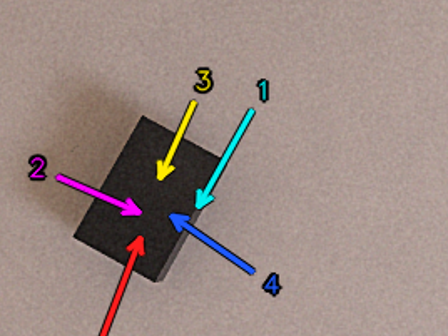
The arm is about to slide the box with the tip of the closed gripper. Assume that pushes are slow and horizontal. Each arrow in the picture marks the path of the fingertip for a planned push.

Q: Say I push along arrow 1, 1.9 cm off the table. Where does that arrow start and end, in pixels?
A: From (251, 111) to (198, 206)

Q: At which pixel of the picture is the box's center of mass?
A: (152, 199)

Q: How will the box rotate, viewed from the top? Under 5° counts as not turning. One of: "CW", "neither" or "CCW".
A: CW
